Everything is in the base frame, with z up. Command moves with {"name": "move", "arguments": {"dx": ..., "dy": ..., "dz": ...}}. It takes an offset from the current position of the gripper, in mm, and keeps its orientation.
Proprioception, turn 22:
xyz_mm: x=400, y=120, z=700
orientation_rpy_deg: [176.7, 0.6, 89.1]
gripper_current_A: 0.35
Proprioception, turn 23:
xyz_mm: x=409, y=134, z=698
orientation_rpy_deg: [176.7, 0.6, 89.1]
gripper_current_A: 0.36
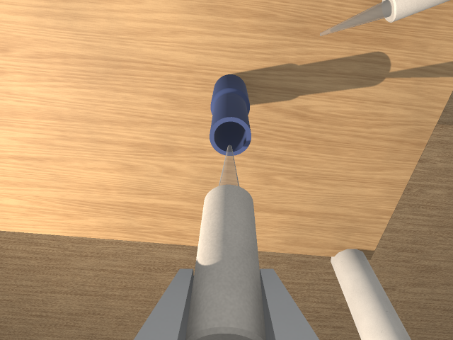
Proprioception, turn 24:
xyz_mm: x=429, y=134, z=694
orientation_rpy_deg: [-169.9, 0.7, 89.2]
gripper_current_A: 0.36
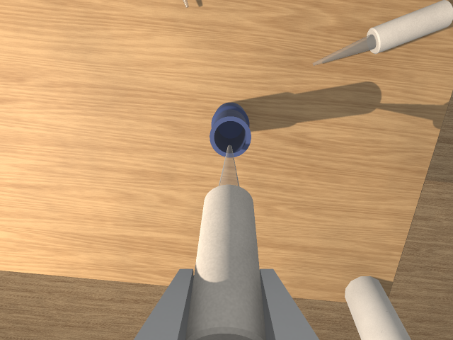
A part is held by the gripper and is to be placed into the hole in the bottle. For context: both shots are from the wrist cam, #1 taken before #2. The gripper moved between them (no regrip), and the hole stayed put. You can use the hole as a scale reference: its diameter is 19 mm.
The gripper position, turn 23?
x=409, y=134, z=698
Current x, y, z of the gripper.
x=429, y=134, z=694
